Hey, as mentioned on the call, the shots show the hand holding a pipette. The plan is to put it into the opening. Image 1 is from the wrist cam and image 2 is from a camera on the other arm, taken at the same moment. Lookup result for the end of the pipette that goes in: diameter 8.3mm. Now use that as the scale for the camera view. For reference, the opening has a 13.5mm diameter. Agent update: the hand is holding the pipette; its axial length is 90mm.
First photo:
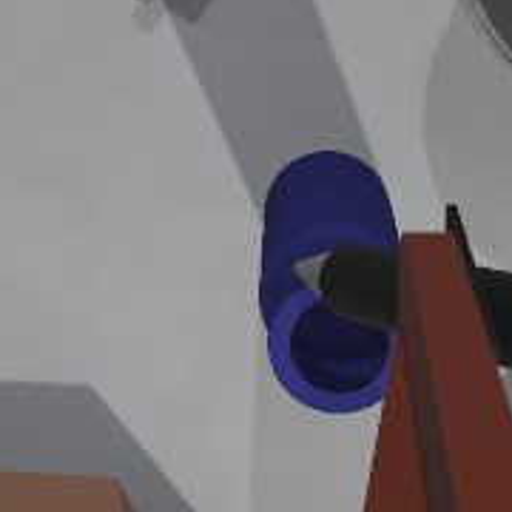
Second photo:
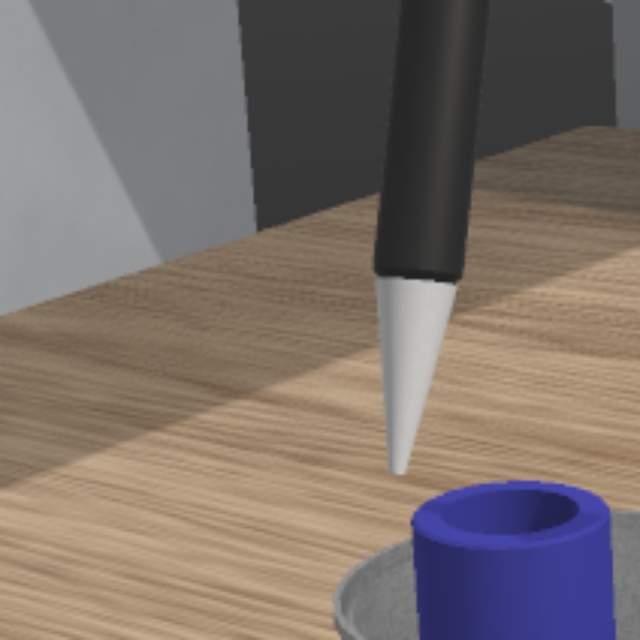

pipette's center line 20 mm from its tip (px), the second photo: (417, 278)
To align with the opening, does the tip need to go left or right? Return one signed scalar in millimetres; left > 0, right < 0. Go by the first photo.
-4.7
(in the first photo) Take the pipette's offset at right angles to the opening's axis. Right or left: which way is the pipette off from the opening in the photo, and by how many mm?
Left, 4.7 mm
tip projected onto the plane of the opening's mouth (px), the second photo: (398, 497)
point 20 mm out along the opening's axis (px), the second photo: (498, 316)
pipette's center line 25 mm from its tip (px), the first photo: (367, 284)
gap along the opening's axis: 2.5 mm
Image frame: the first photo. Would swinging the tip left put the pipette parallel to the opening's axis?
no
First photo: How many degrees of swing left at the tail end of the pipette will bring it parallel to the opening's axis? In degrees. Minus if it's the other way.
19
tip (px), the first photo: (300, 267)
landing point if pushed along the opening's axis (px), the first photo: (300, 262)
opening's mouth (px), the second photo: (509, 511)
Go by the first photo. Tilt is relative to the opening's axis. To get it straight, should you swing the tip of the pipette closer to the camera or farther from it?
closer
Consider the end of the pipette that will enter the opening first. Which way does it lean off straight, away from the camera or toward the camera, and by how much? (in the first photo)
Away from the camera, 9°
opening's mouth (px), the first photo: (339, 345)
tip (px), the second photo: (396, 473)
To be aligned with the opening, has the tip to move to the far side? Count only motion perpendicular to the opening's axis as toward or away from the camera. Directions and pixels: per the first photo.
yes
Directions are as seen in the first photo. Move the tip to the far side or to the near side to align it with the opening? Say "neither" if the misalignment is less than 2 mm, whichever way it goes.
far side
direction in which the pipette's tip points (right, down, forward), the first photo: [-0.32, 0.07, 0.95]
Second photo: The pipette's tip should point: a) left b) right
b
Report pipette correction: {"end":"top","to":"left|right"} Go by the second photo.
{"end":"top","to":"left"}
